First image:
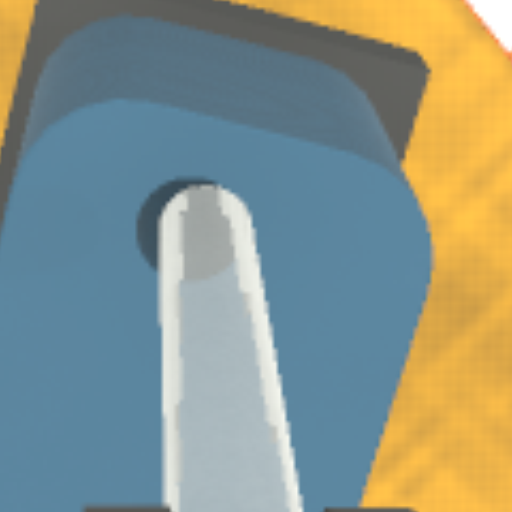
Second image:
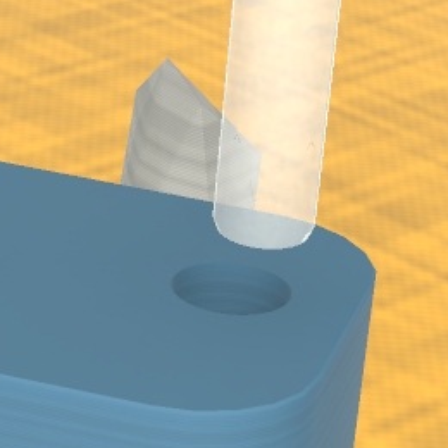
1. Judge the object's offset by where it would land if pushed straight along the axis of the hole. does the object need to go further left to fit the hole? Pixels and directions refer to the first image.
yes
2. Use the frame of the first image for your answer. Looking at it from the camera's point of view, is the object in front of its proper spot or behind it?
front
